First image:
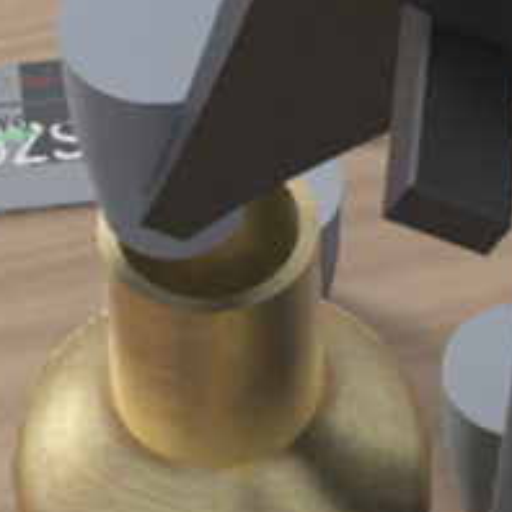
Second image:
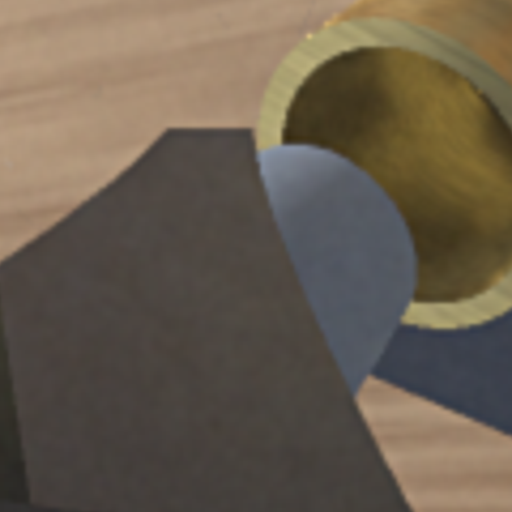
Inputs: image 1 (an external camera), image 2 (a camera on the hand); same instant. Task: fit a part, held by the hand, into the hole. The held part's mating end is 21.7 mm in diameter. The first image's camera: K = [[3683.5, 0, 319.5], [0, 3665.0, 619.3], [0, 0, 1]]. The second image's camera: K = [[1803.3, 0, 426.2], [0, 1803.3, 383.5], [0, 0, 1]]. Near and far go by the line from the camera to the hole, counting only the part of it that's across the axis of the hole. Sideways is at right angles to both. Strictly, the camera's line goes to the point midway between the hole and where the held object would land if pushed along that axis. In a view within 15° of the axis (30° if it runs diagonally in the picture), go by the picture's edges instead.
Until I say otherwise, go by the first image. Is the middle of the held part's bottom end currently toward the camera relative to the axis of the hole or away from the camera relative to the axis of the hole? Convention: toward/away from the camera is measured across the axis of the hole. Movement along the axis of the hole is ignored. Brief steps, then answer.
The first image: leading end at (173, 200), hole at (208, 224)
The second image: leading end at (317, 246), hole at (404, 179)
Let g be the gap along the axis, d the offset away from the first image's camera, and s the offset to the right in the first image
s ≈ -3.9 mm
In the first image it looks 3.0 mm out along the axis: 0.62 g + 0.79 d + 0.01 s = 3.0
In the second image it looks 8.3 mm out along the axis: 0.61 g - 0.51 d - 0.6 s = 8.3
Solving: g = 7.8 mm, d = -2.3 mm
So: Toward
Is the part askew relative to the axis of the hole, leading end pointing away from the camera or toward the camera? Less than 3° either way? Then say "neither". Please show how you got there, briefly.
Leading end at (173, 200)
30 mm back along its center line: (160, 30)
If it were straight, that would be at (161, 31)
The difference has a component of 1.0 px away from the camera
At about 6.92 px/mm, that's 1.0 / 6.92 = 0.1 mm
Its tail end leans asin(0.1 / 30) = 0° that way
So: neither
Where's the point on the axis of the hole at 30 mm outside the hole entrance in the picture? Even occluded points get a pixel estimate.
(198, 60)
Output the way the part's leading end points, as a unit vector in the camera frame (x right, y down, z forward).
[0.01, 0.53, 0.85]
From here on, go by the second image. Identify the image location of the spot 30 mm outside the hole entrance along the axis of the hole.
(199, 370)
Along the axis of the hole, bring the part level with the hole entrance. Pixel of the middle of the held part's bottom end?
(365, 202)
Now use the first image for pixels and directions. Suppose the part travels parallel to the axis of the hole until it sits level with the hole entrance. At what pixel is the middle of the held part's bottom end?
(176, 241)
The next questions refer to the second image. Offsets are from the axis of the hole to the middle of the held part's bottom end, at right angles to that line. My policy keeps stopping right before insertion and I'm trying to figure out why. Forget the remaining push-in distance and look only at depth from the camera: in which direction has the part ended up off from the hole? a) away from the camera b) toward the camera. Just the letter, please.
a
